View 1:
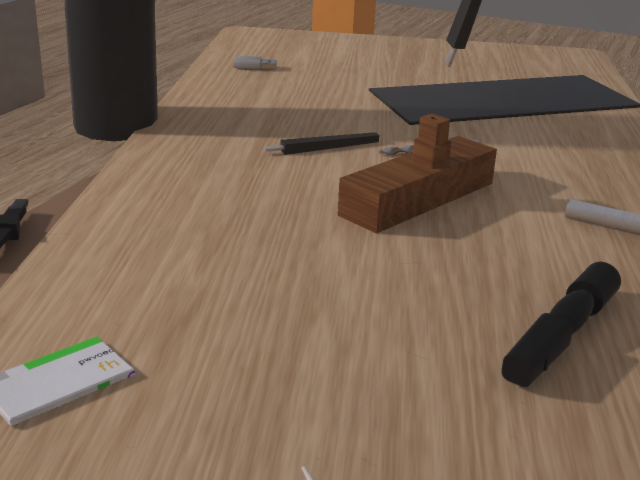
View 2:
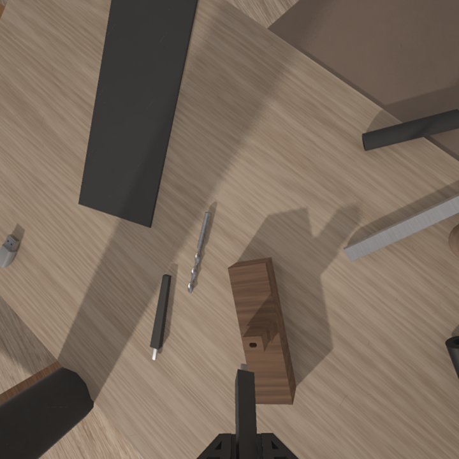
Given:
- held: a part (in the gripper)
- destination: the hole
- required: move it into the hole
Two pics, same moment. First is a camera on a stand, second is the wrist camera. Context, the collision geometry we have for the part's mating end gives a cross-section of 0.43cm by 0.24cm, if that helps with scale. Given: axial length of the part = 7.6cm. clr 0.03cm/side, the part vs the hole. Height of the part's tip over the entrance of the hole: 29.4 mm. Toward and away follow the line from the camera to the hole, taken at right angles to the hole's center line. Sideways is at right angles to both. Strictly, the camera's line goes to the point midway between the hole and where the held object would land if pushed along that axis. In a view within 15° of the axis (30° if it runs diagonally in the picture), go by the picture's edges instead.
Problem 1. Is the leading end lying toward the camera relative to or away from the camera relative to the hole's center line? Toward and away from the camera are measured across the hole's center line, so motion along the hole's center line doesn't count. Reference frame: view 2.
Toward
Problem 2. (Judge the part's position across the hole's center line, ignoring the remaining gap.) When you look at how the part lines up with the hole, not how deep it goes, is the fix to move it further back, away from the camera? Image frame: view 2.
Yes
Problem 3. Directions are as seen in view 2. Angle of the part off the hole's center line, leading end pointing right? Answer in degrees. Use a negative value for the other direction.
-13
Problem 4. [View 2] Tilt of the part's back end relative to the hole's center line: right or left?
Right
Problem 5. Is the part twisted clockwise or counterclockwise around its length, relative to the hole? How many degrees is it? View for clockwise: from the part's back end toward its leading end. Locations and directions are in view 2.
Hard to tell from this view: somewhere between 33° clockwise and 0°. A closer look or another angle would help.
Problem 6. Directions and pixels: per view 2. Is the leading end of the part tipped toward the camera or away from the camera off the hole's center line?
Away
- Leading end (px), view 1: [447, 64]
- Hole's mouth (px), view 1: [435, 118]
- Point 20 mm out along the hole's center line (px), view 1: [438, 81]
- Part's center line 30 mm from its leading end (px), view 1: [467, 11]
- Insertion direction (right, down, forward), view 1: [-0.04, 0.89, 0.45]
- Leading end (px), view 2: [244, 365]
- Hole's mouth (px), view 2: [253, 345]
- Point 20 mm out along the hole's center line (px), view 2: [244, 361]
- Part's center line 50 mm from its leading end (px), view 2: [246, 431]
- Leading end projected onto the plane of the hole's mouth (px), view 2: [257, 341]
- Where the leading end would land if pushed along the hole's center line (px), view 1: [442, 119]
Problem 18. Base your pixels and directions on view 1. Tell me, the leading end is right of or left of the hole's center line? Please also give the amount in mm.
Right, 4 mm
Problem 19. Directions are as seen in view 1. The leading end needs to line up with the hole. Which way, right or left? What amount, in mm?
Left, 4 mm
